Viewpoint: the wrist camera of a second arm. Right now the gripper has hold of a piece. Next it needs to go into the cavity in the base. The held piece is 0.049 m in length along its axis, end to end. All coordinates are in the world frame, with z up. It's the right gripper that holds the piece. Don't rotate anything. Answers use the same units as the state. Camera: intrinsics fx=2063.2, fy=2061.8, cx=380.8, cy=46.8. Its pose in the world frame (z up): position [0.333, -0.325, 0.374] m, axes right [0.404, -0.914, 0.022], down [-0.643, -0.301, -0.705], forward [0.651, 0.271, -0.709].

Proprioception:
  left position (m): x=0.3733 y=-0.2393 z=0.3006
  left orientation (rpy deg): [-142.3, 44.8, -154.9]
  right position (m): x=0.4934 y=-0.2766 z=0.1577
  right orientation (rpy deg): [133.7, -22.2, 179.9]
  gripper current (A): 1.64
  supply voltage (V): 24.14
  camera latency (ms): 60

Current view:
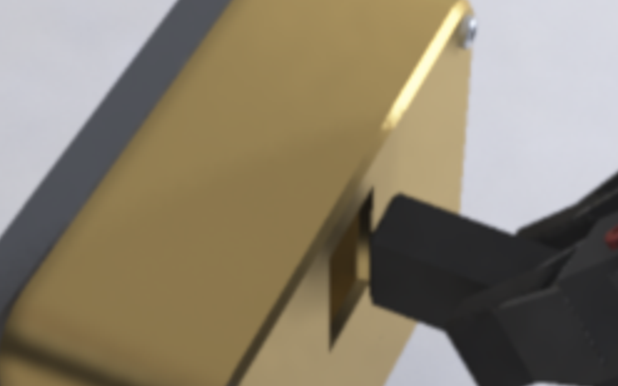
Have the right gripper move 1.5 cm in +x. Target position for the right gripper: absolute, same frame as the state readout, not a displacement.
x=0.5084 y=-0.2766 z=0.1577
